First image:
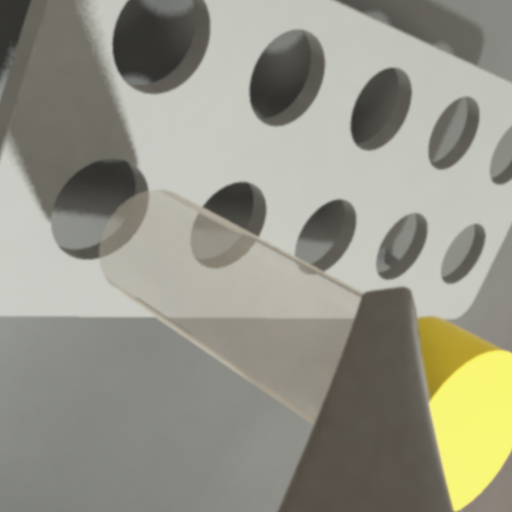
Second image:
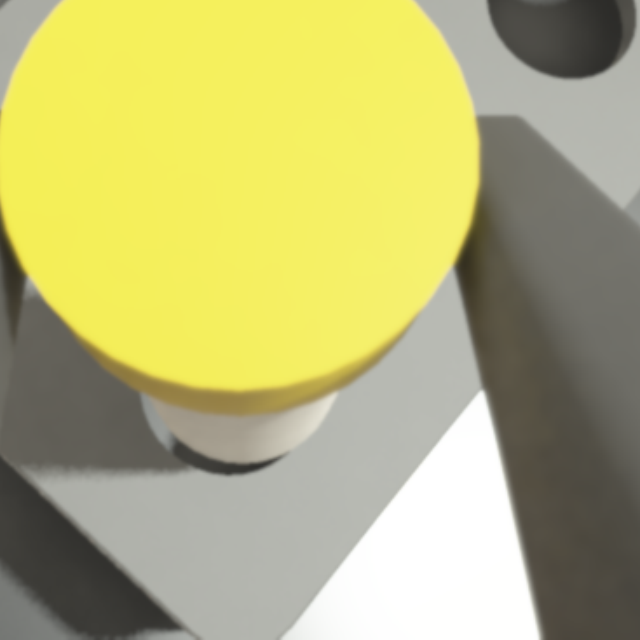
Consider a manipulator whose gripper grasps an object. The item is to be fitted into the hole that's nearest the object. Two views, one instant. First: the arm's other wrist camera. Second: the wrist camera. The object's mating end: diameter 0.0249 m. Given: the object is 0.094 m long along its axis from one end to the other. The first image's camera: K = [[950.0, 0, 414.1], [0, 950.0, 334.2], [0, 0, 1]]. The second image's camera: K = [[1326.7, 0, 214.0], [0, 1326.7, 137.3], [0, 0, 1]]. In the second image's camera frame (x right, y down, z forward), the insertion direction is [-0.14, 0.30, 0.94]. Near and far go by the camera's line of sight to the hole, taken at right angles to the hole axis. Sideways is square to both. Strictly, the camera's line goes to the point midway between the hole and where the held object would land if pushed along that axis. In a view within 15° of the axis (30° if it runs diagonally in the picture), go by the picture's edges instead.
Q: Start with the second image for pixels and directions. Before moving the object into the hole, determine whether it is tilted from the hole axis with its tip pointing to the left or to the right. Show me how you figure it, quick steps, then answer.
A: Tip at (242, 364)
50 mm back along its center line: (240, 288)
If it were straight, that would be at (327, 288)
The difference has a component of 85.6 px to the left
At about 10.47 px/mm, that's 85.6 / 10.47 = 8.2 mm
Its tail end leans asin(8.2 / 50) = 9° that way, so its tip points to the right
So: Right
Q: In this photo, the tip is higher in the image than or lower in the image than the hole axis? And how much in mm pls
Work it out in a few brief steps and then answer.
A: Tip at (242, 364), hole at (229, 383)
Gap along the axis ≈ 18.4 mm
Pushed straight in, it lands at (221, 383)
Its miss has a component of 0.2 px toward the top of the picture
Scale that way ≈ 7.07 px/mm
Offset = 0.2 / 7.07 = 0.0 mm
So: 0.0 mm
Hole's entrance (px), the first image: (101, 210)
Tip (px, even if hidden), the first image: (148, 243)
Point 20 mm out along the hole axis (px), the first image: (154, 250)
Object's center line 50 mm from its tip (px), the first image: (294, 330)
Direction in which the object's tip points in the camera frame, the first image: [-0.71, -0.39, 0.59]
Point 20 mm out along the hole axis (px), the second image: (252, 363)
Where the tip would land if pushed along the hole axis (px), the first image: (100, 206)
